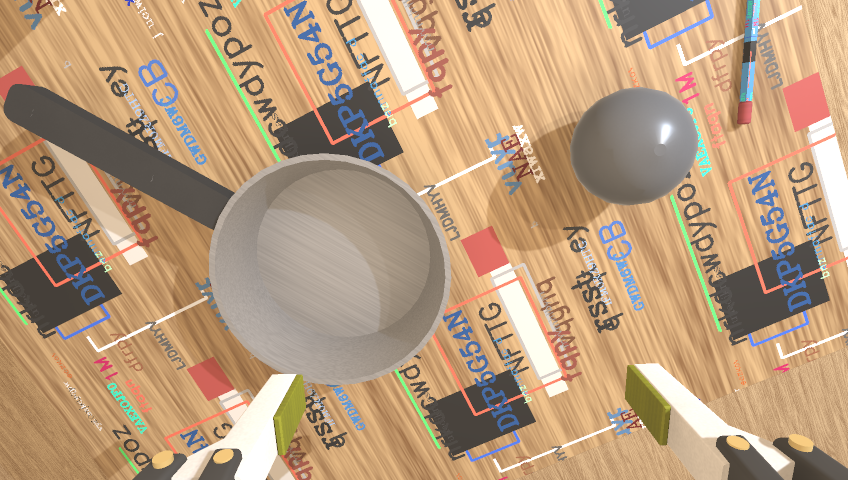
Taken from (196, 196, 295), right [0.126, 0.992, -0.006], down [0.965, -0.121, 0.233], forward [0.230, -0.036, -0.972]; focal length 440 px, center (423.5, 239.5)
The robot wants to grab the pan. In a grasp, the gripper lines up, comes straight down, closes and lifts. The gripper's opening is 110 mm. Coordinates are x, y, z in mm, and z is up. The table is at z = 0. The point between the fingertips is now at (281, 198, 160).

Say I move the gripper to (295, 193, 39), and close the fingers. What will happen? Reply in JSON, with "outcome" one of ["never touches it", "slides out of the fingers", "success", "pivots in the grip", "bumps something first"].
{"outcome": "pivots in the grip"}
